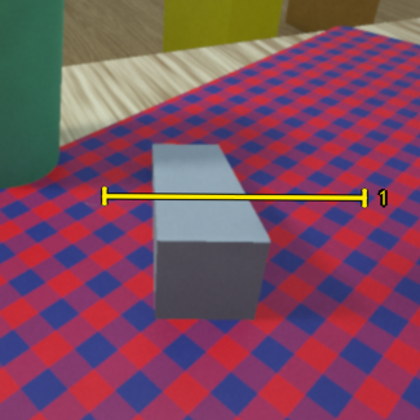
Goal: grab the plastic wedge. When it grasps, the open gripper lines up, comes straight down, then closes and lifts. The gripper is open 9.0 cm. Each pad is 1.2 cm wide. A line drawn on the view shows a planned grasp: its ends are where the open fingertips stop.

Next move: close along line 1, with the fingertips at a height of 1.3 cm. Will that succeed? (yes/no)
yes
